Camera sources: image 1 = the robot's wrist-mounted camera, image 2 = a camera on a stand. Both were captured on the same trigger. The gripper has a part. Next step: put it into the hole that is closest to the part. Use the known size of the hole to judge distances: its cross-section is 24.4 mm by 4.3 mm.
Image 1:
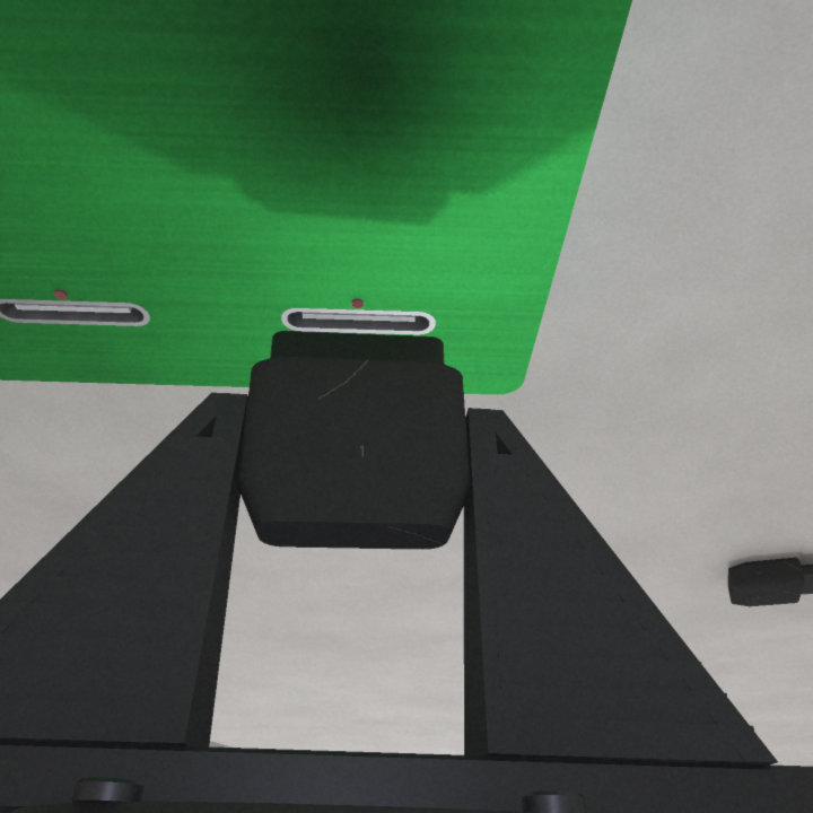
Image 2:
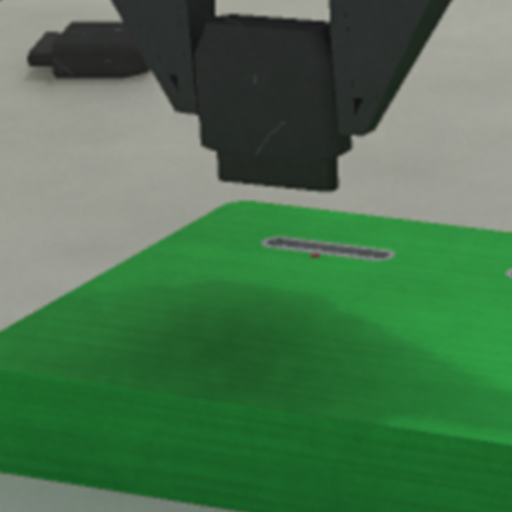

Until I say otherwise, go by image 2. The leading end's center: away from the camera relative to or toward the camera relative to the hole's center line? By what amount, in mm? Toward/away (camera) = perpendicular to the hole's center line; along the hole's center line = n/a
14 mm toward

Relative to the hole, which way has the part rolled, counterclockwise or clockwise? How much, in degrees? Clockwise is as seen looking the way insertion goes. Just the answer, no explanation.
3° clockwise

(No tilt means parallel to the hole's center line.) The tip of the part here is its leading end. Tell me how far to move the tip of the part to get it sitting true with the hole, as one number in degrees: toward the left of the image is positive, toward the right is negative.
2°

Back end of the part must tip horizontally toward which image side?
Right

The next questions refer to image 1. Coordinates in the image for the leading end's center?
(358, 341)

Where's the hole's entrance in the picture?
(358, 321)

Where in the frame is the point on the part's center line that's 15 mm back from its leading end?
(356, 432)

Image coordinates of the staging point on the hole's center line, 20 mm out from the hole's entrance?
(352, 421)

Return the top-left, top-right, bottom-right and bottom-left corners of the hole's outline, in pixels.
(287, 311), (429, 315), (428, 331), (289, 327)

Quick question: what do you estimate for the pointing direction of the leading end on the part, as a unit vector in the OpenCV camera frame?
[-0.02, -0.84, 0.54]

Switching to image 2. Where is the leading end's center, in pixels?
(278, 184)

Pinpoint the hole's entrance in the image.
(327, 248)

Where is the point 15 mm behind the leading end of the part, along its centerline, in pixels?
(273, 102)

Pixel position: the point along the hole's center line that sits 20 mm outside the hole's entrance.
(326, 142)

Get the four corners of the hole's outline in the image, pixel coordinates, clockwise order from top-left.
(263, 244), (274, 237), (392, 252), (382, 259)

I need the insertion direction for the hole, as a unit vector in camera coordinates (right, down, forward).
[-0.01, 0.98, 0.18]

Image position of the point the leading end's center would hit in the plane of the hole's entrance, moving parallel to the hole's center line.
(279, 274)

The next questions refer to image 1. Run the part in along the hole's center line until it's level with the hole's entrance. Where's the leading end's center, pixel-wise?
(364, 254)
